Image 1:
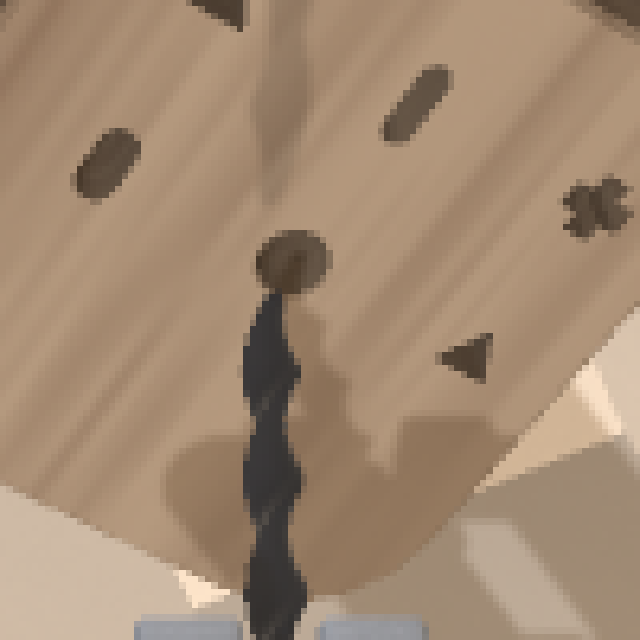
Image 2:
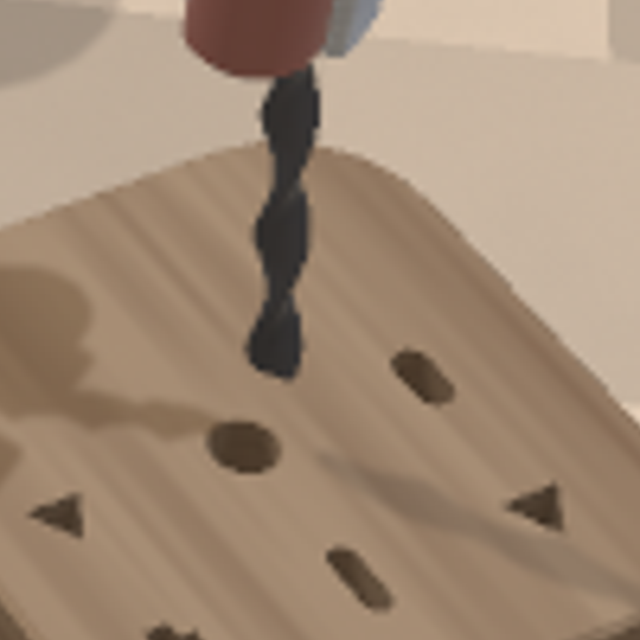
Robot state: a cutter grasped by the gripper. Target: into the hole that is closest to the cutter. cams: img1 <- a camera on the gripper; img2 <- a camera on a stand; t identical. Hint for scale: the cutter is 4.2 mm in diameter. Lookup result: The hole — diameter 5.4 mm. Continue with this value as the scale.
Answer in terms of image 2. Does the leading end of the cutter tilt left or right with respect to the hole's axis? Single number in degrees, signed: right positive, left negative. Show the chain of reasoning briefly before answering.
Leading end at (272, 367)
20 mm back along its center line: (287, 149)
If it were straight, that would be at (321, 172)
The difference has a component of 38.3 px left
At about 14.23 px/mm, that's 38.3 / 14.23 = 2.7 mm
Its tail end leans asin(2.7 / 20) = 8° that way, so its leading end points right
Answer: 8
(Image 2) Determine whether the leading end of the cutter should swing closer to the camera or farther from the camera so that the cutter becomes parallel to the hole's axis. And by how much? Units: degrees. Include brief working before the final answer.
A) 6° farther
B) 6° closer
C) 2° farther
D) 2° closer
If it were straight, the cutter would be seen about 46° from end-on
It's seen about 52° from end-on
Its tail end leans 52 - 46 = 6° farther from the camera, so its leading end points closer to the camera
Answer: A
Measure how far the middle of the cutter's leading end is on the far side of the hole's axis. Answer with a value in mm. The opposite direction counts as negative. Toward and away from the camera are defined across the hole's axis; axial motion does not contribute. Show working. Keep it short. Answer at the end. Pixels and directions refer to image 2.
Image 2: leading end at (272, 367), hole at (245, 445)
Image 1: leading end at (270, 313), hole at (293, 264)
Let g be the gap along the axis, d the offset away from image 2's camera, and s the offset to the right in image 2
s ≈ 0.5 mm
In image 2 it looks 6.1 mm out along the axis: 0.7 g + 0.71 d = 6.1
In image 1 it looks -2.2 mm across the axis (right is positive): -1.0 d - 0.04 s = -2.2
Solving: g = 6.5 mm, d = 2.2 mm
Answer: 2.2
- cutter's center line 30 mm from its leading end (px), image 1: (277, 624)
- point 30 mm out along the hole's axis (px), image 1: (336, 510)
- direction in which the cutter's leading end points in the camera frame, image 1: [0.06, -0.79, 0.62]
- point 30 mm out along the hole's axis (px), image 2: (317, 154)
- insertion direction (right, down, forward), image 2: [-0.01, 0.65, 0.76]
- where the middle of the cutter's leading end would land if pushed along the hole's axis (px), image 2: (257, 426)
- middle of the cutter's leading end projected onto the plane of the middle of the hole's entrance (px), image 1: (262, 265)
